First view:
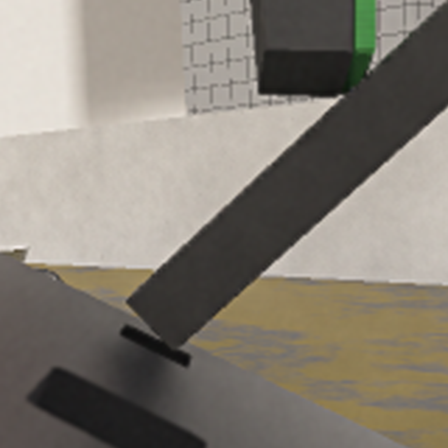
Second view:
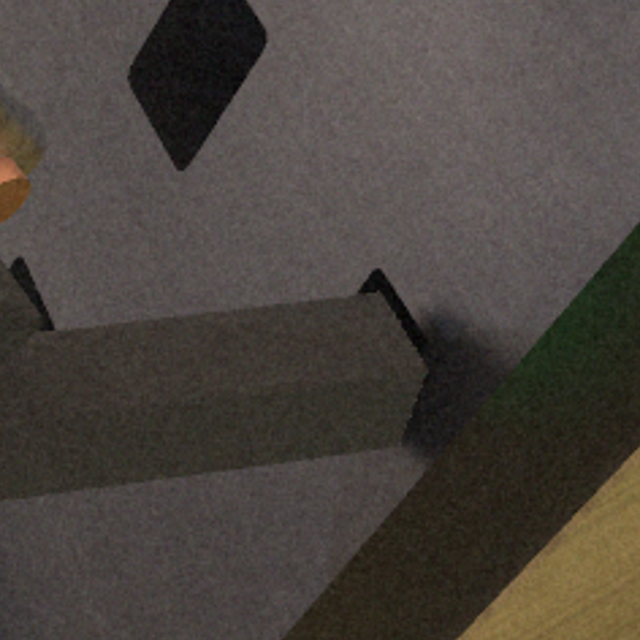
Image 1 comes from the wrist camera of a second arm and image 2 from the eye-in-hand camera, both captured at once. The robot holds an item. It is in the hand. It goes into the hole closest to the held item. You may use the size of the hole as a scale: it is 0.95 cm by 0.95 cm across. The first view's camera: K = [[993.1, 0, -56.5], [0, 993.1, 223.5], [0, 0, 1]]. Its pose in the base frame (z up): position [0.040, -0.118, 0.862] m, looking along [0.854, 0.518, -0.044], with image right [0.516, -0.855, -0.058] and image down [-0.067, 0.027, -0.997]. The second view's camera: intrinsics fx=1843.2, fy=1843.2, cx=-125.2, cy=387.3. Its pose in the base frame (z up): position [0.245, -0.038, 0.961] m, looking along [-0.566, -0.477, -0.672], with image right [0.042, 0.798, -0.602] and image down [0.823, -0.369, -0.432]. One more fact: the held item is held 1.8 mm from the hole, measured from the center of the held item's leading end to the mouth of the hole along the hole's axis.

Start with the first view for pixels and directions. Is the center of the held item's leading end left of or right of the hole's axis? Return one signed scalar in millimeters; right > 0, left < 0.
-2
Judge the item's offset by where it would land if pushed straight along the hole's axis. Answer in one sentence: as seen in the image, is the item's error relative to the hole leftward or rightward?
Its error is leftward.
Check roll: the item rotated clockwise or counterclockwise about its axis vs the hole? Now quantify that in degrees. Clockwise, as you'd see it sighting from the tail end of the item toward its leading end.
0°
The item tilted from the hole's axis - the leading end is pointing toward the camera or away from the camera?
away
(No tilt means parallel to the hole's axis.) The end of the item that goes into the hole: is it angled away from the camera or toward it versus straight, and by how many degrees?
Away from the camera, 2°
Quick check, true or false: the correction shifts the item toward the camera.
True
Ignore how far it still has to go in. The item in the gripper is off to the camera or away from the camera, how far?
Away from the camera, 5 mm.
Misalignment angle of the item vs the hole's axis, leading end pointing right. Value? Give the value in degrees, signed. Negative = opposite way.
-21
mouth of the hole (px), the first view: (155, 345)
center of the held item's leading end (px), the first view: (152, 321)
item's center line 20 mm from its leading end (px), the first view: (267, 216)
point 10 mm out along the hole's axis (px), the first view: (189, 275)
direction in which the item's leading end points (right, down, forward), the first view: [-0.67, 0.69, 0.27]
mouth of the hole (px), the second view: (370, 346)
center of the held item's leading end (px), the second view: (389, 369)
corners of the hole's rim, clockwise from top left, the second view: (378, 263), (430, 345), (361, 430), (314, 348)
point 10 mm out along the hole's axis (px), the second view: (271, 329)
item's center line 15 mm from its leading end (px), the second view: (206, 393)
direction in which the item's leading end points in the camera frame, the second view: [0.97, -0.12, 0.19]
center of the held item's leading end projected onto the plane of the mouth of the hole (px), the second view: (407, 372)
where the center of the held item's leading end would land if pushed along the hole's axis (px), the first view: (147, 333)
